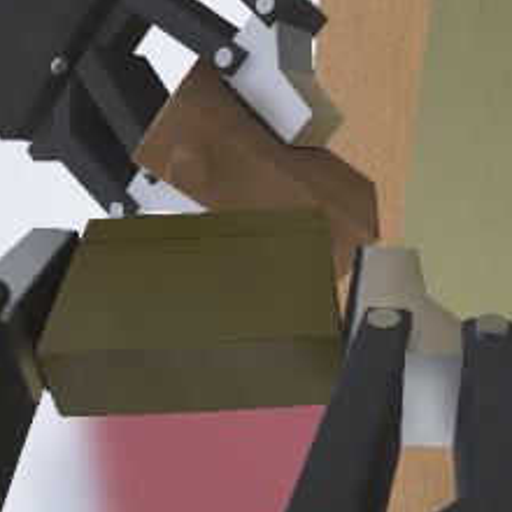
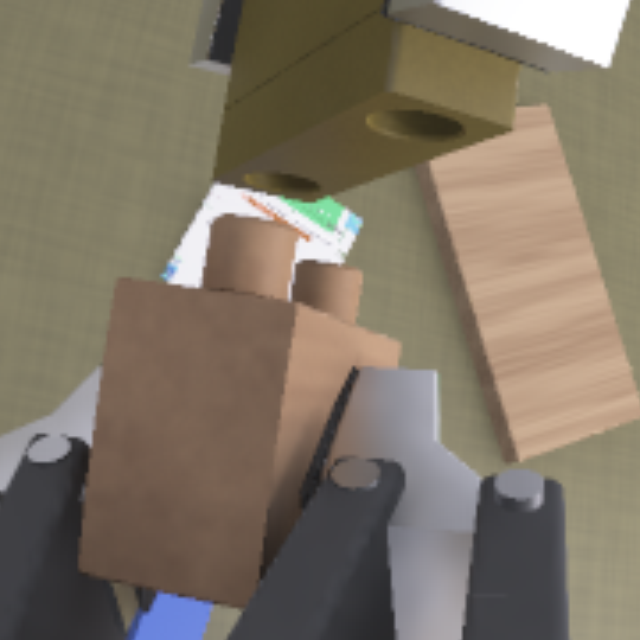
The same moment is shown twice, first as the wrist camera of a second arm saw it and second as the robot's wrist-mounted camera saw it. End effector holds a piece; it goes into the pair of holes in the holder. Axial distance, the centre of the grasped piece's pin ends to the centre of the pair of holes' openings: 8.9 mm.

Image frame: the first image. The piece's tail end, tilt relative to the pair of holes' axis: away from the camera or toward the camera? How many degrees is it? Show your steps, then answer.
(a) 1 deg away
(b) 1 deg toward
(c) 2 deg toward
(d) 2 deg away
Leading end at (252, 219)
30 mm back along its center line: (266, 157)
If it were straight, that would be at (255, 158)
The difference has a component of 3.0 px toward the camera
At about 3.77 px/mm, that's 3.0 / 3.77 = 0.8 mm
Its tail end leans asin(0.8 / 30) = 2° that way, so its leading end points away from the camera
=> c

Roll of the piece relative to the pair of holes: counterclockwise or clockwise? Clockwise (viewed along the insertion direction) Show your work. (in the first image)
Across its leading end, its midline runs from (169, 164) to (330, 271)
Matched to the pair of holes, that would run from (155, 220) to (352, 218)
So it's rolled about 39° counterclockwise
=> Counterclockwise

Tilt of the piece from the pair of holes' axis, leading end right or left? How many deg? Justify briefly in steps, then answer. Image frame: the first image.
Leading end at (252, 219)
30 mm back along its center line: (266, 157)
If it were straight, that would be at (255, 158)
The difference has a component of 10.2 px right
At about 4.09 px/mm, that's 10.2 / 4.09 = 2.5 mm
Its tail end leans asin(2.5 / 30) = 5° that way, so its leading end points left
=> Left, 5 deg

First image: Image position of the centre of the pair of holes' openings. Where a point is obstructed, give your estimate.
(207, 244)

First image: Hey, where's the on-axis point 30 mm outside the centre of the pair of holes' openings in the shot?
(217, 176)

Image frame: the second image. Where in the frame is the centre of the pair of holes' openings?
(340, 157)

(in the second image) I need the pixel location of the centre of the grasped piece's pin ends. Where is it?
(297, 246)

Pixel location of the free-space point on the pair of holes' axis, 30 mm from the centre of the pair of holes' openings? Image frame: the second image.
(308, 431)

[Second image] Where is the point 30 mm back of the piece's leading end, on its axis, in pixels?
(258, 504)

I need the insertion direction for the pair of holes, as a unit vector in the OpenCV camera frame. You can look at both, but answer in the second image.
[0.09, -0.99, 0.08]

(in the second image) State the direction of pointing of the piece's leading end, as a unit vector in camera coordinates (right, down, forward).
[0.15, -0.99, 0.02]

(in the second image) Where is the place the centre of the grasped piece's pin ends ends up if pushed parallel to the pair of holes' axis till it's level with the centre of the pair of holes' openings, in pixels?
(308, 172)

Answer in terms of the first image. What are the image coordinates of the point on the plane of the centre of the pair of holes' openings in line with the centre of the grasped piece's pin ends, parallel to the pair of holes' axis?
(251, 242)
